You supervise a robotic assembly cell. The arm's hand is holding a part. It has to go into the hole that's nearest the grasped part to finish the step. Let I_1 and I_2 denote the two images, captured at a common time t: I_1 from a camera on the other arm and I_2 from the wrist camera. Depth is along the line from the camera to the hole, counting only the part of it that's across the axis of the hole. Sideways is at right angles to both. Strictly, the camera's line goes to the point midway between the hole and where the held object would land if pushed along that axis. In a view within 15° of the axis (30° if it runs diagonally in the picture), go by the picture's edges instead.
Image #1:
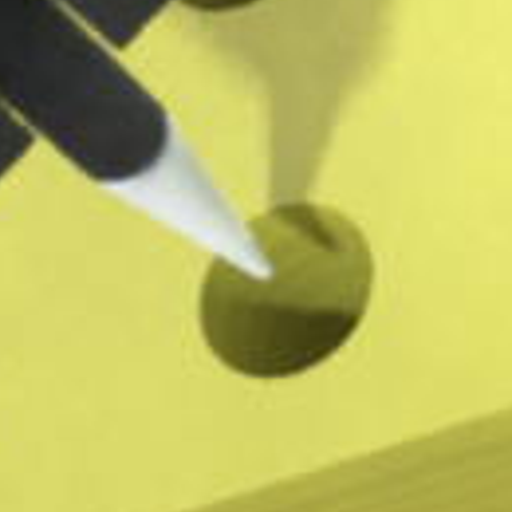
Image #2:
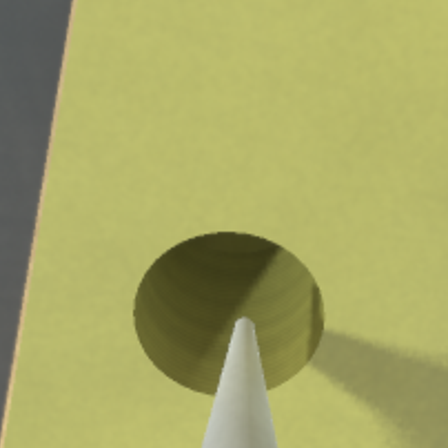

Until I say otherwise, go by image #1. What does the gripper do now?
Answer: It's lined up and straight, so guide it straight in.
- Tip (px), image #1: (264, 270)
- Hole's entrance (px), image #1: (285, 289)
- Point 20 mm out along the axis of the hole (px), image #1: (152, 166)
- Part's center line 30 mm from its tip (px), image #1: (47, 68)
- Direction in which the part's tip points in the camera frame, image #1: [0.33, 0.41, 0.85]
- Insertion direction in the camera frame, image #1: [0.32, 0.41, 0.85]
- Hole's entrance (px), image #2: (228, 316)
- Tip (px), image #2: (244, 325)
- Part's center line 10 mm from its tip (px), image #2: (241, 418)
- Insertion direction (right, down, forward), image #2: [0.02, -0.31, 0.95]
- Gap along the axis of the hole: 1.8 mm
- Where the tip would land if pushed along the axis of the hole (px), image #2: (245, 311)
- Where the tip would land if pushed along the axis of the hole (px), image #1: (274, 280)
